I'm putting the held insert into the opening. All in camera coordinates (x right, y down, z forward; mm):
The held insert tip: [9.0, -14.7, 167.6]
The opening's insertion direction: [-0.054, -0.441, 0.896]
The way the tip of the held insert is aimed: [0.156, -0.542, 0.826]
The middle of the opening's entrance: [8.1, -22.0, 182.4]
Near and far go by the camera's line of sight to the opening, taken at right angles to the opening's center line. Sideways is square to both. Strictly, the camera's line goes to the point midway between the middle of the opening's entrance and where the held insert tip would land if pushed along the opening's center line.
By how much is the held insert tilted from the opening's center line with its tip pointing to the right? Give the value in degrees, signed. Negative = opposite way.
14
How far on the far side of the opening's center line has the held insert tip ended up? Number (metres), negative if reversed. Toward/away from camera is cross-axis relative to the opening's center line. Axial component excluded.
0.000
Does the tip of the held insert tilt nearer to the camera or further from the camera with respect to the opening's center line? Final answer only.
Nearer
